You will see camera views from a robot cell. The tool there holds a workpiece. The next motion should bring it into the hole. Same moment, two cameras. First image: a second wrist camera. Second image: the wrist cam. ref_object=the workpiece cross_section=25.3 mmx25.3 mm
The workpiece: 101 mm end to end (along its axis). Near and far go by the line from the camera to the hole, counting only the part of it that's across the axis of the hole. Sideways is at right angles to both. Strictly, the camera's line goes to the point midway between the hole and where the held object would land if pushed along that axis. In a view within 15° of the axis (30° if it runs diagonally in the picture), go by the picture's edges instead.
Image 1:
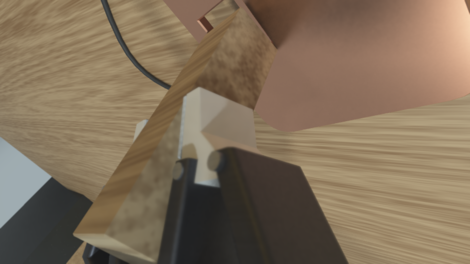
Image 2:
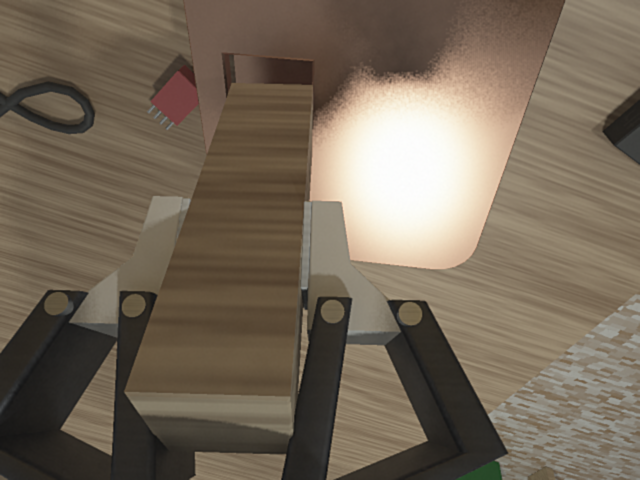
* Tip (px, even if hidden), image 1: (240, 41)
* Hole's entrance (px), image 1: (234, 32)
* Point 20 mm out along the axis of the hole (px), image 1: (213, 56)
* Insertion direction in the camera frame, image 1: [0.46, -0.71, 0.53]
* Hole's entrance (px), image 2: (269, 101)
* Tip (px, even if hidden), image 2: (274, 119)
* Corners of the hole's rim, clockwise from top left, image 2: (223, 54), (312, 61), (310, 143), (232, 136)
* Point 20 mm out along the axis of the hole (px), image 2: (255, 128)
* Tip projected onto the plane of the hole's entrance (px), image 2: (276, 116)
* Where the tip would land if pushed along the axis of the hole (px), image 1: (243, 38)
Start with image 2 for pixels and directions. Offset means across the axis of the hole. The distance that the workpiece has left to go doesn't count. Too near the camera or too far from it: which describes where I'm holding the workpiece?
Too far from it.
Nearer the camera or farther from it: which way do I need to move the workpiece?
Nearer the camera.
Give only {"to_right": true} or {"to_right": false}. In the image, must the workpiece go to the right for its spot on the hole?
{"to_right": false}
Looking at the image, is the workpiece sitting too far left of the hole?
No
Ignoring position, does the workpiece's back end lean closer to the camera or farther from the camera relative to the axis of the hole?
Farther
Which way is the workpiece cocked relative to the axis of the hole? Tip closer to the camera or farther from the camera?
Closer
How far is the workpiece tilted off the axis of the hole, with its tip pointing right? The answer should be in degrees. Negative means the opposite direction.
-8.0
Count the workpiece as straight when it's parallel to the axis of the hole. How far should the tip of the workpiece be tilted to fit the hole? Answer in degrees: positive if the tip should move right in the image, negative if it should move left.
+8.0°
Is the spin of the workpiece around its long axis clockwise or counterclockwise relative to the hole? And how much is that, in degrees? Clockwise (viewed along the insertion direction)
0.7° counterclockwise
